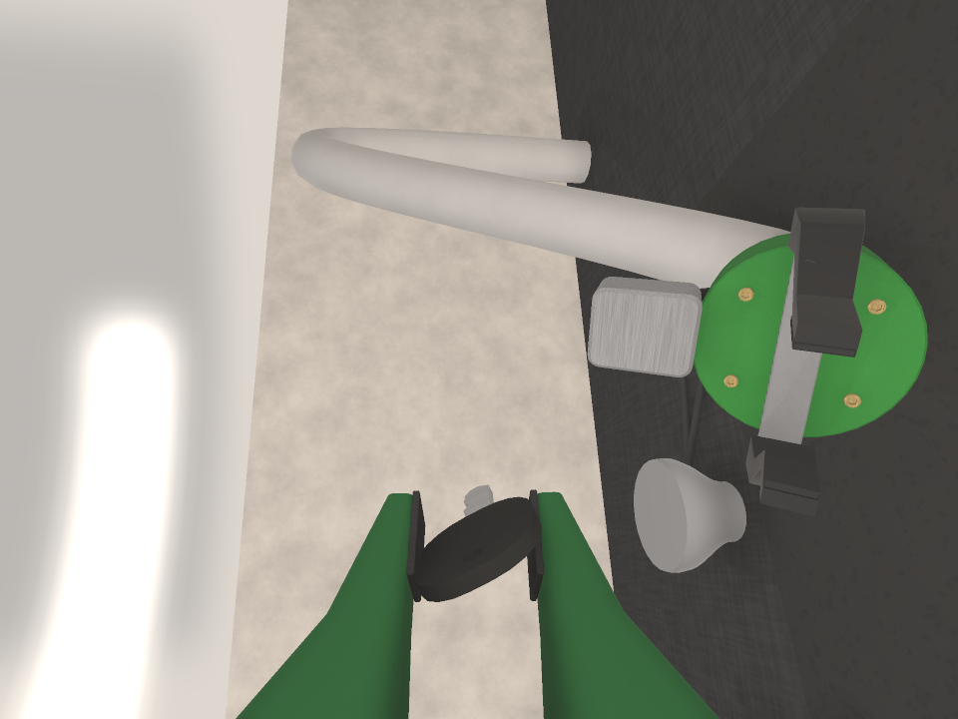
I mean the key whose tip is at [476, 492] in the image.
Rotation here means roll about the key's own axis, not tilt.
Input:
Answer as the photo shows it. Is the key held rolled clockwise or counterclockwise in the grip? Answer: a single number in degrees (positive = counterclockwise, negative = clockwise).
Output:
27.6
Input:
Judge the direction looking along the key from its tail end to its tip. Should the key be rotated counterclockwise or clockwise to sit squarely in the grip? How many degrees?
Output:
27.6° clockwise
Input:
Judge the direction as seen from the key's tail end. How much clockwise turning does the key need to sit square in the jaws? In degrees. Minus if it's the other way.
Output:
27.6
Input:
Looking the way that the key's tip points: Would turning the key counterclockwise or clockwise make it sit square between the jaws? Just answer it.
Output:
Clockwise
